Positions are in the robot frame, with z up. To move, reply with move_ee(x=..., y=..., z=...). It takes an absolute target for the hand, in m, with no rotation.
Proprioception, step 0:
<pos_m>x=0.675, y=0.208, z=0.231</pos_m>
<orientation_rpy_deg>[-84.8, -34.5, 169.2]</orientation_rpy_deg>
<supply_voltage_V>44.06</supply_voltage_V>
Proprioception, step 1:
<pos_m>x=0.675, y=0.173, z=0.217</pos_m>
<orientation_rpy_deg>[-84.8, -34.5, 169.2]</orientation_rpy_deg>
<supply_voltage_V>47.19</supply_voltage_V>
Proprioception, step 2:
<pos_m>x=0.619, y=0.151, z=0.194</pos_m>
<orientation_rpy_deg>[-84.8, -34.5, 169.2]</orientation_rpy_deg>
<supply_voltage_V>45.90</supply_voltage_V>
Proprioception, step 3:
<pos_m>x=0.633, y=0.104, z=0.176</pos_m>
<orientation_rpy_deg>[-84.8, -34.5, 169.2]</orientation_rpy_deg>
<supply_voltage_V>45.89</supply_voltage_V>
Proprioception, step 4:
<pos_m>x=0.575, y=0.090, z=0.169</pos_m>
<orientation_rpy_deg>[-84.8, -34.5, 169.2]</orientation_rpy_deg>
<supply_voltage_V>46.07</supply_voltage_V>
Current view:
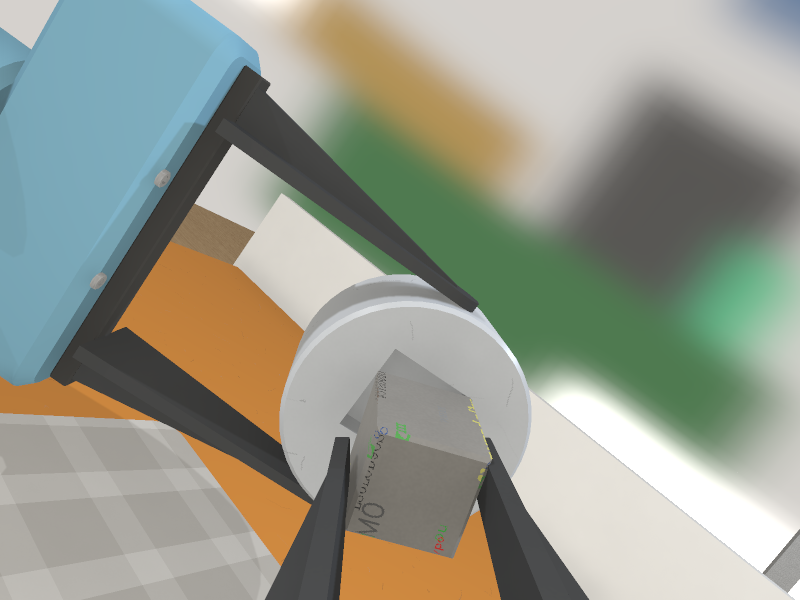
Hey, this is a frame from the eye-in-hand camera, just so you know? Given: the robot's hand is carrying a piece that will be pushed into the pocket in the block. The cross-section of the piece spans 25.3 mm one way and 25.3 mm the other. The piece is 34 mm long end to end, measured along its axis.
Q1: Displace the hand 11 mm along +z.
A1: move_ee(x=0.575, y=0.090, z=0.180)
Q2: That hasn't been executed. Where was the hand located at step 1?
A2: x=0.675, y=0.173, z=0.217
